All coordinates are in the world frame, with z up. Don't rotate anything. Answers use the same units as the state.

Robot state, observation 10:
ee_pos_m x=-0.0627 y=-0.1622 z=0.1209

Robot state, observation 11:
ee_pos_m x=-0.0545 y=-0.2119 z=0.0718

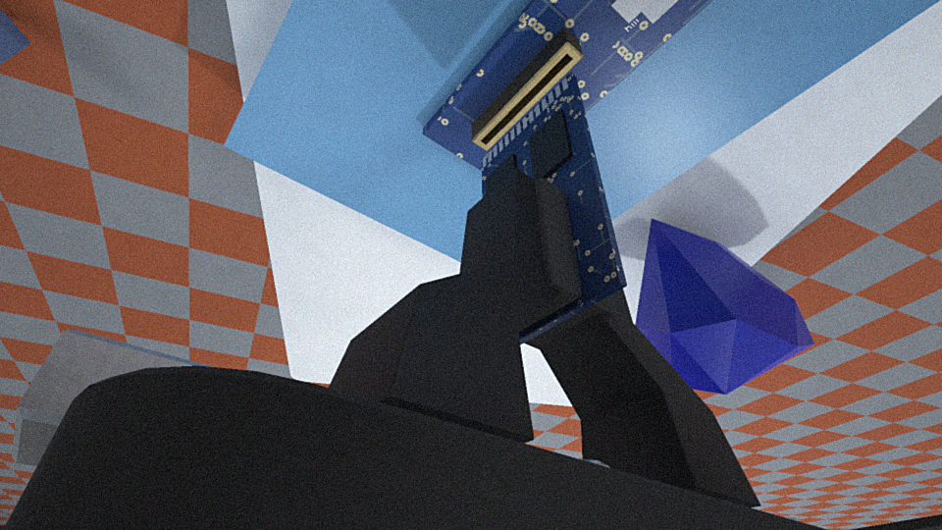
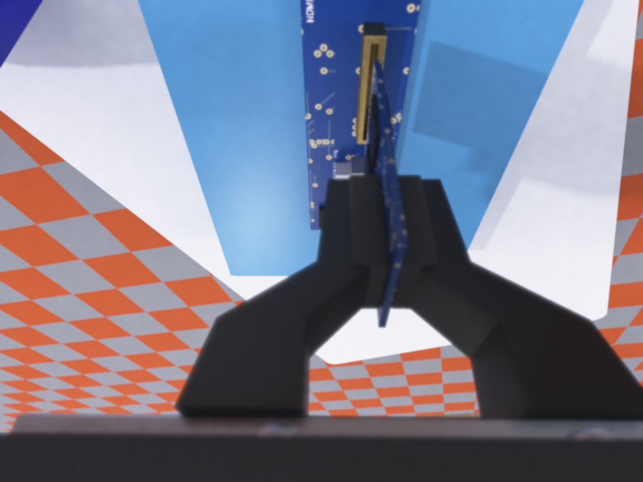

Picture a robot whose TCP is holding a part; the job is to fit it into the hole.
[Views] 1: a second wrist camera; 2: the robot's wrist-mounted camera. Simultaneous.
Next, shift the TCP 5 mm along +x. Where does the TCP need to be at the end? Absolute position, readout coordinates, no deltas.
x=-0.0495 y=-0.2119 z=0.0718
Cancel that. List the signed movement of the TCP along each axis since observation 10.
x=0.0082 y=-0.0497 z=-0.0491
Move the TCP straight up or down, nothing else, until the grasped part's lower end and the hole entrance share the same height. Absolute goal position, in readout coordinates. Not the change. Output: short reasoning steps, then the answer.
Now at x=-0.0545 y=-0.2119 z=0.0718
Move by x=0.0000 y=0.0000 z=-0.0070
x: -0.0545 + 0.0000 = -0.0545
y: -0.2119 + 0.0000 = -0.2119
z: 0.0718 - 0.0070 = 0.0648
=> x=-0.0545 y=-0.2119 z=0.0648
